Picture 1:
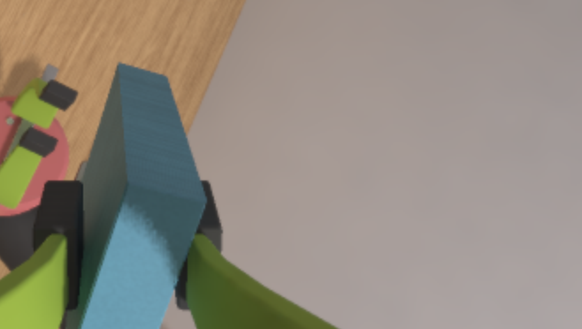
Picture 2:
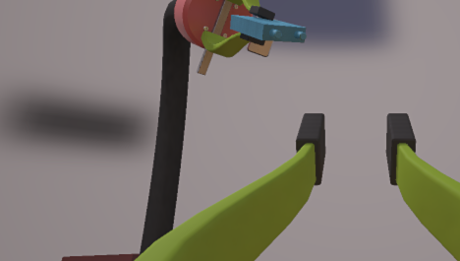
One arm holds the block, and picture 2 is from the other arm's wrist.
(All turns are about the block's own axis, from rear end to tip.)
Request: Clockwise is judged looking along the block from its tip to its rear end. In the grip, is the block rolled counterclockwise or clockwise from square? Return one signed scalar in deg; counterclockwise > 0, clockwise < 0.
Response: 17
